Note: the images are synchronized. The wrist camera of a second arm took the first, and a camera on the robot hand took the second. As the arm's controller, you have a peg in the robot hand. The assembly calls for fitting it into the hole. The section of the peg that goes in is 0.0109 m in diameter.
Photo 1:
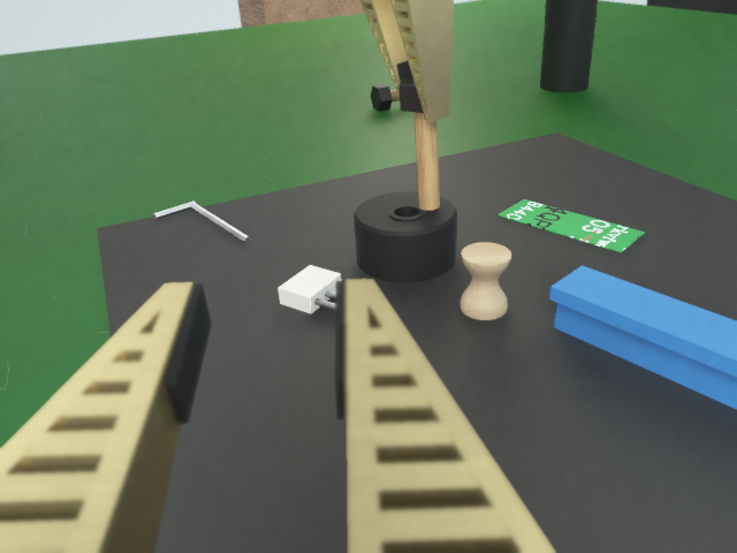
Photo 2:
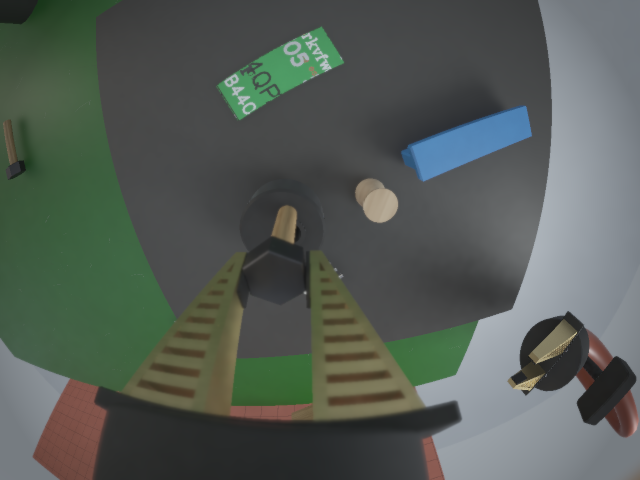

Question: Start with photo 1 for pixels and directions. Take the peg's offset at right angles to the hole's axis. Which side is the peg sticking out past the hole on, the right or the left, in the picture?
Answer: right
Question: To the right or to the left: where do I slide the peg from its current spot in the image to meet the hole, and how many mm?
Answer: To the left, 11.4 mm
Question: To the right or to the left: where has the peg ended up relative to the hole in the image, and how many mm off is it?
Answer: To the right, 11.4 mm
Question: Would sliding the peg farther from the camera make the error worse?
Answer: Yes
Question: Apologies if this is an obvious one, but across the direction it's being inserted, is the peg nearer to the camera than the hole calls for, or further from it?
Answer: further
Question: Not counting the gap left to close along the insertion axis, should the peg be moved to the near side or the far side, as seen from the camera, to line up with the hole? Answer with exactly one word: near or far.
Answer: near
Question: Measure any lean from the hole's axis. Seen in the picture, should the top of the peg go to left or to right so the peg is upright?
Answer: right
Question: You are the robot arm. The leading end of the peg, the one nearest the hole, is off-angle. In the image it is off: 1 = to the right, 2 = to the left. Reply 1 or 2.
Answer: 1
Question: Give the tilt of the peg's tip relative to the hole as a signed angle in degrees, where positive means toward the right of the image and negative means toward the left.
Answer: +2°
